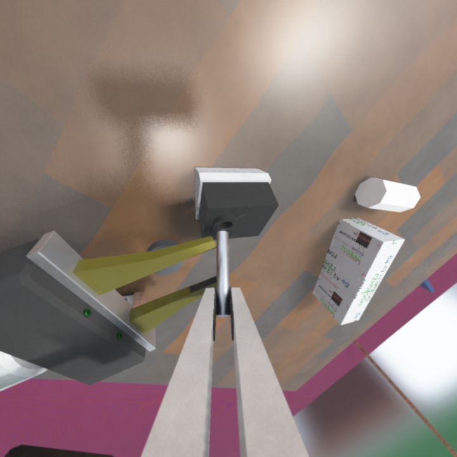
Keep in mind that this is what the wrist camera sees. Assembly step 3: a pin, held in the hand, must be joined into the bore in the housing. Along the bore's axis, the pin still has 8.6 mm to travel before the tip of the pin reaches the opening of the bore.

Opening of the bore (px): [225, 225]
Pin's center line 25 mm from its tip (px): [222, 259]
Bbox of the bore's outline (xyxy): [218, 221, 232, 229]
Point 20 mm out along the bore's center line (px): [230, 245]
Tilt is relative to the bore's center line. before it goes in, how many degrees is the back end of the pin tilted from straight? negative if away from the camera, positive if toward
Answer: -4°
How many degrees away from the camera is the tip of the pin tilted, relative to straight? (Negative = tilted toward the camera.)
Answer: -4°
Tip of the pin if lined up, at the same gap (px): [227, 233]
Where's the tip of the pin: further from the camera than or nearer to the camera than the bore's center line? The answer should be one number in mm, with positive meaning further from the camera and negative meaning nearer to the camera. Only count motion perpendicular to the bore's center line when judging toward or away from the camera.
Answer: -5.9
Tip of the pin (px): [222, 231]
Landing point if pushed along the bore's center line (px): [220, 223]
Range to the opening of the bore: 17.3 cm
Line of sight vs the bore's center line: 59 degrees
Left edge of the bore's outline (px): [219, 227]
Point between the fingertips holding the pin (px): [223, 294]
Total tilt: 12 degrees
